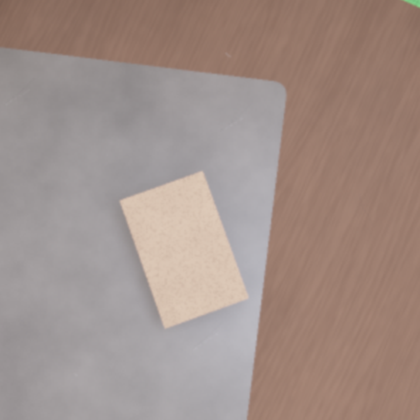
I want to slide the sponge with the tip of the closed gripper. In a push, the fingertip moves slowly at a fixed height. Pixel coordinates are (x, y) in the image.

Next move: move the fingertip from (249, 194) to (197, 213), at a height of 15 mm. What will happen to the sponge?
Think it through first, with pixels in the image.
In the image, it goes mostly left.
The center of mass is at (185, 250).
The push's line passes above the center of mass.
Pushing left, above the center of mass, turns it counterclockwise.
Answer: It slides, and turns counterclockwise by about 15° (seen from above).
